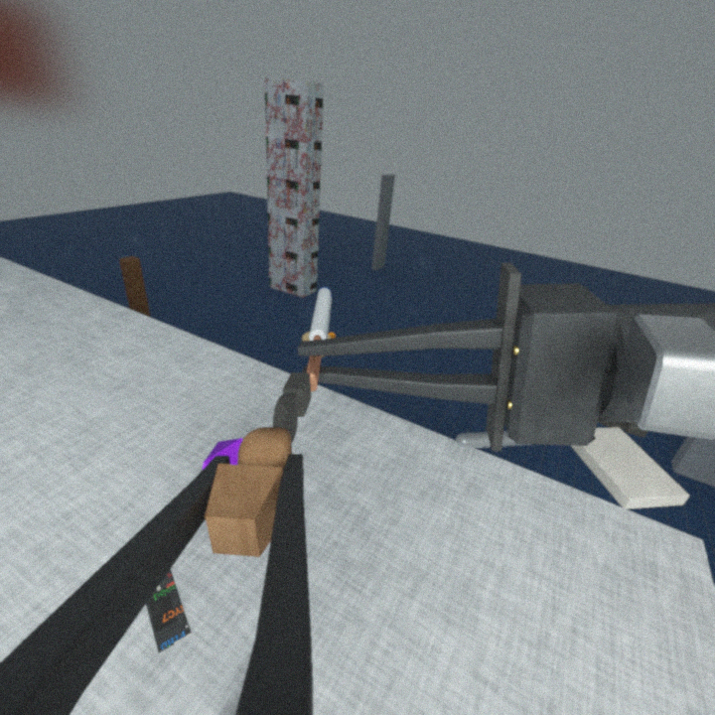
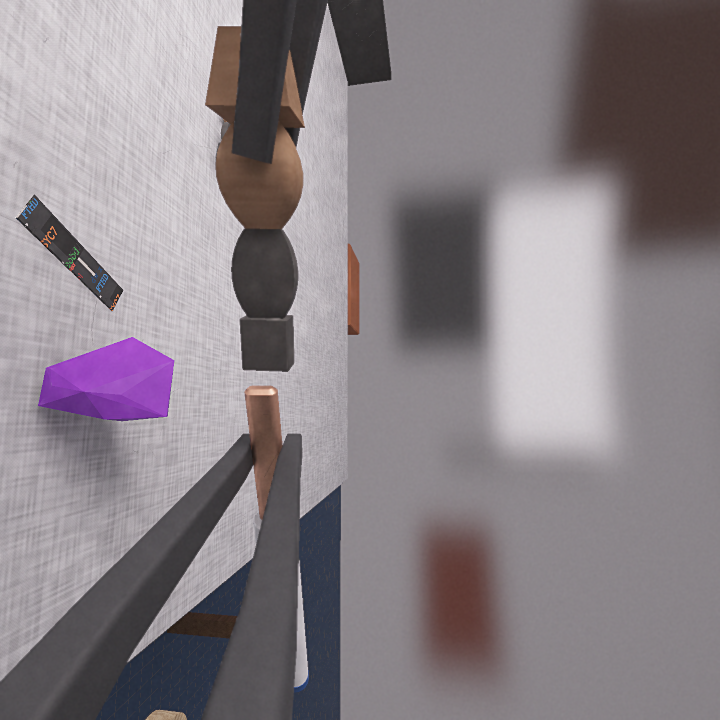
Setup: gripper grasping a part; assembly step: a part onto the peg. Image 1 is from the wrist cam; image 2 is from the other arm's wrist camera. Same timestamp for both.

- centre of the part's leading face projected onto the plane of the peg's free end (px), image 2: [270, 381]
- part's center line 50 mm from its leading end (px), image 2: [263, 221]

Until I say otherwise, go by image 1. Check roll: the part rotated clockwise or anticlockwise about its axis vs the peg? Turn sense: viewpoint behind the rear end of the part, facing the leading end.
clockwise

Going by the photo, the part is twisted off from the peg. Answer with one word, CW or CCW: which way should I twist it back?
CCW
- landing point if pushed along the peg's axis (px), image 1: [302, 380]

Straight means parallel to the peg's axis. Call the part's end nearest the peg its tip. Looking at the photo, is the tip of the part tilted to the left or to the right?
To the right.

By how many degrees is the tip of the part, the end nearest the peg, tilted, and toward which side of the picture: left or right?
7° to the right
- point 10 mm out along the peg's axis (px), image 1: [309, 393]
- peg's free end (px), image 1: [311, 384]
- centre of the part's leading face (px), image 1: [301, 385]
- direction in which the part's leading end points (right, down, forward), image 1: [0.09, -0.40, 0.91]

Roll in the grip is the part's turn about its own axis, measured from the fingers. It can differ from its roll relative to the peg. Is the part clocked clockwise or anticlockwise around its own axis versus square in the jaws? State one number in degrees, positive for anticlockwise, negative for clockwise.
0

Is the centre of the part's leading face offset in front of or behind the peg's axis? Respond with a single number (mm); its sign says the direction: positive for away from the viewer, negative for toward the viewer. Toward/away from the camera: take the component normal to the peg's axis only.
-1.2

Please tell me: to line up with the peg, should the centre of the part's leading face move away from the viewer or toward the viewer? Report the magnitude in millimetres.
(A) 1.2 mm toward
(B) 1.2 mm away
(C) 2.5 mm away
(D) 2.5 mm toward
B
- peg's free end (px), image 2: [260, 387]
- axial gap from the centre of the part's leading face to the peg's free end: 5.9 mm
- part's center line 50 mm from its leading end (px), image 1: [276, 441]
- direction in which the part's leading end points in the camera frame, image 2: [-0.02, 0.96, 0.27]
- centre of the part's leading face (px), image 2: [269, 366]
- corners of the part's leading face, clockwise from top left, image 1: [290, 372], [310, 372], [311, 399], [292, 398]

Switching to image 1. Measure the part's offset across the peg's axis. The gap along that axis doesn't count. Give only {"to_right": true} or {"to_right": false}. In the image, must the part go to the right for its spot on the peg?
{"to_right": true}

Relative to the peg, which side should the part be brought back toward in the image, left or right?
Right

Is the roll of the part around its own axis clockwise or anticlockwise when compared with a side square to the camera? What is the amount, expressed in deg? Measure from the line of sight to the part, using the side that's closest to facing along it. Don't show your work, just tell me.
anticlockwise, 24 degrees
